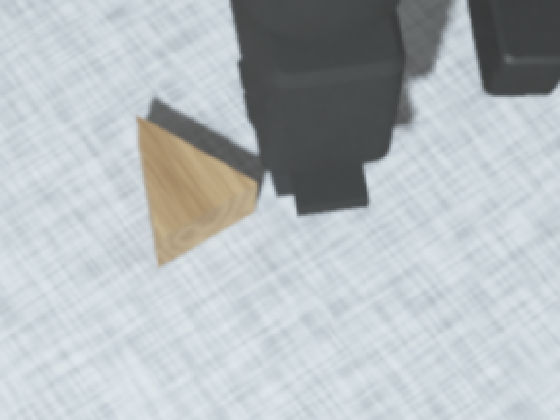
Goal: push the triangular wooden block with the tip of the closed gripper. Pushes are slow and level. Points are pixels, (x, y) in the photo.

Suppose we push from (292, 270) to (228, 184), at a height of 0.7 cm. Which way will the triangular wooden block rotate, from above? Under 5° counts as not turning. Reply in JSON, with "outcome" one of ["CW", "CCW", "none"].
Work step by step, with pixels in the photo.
In the photo, it goes mostly up.
The center of mass is at (183, 193). Projected to the push's height, it's at (183, 199).
The push's line passes right of the center of mass.
Pushing up, right of the center of mass, turns it counterclockwise.
Answer: {"outcome": "CCW"}
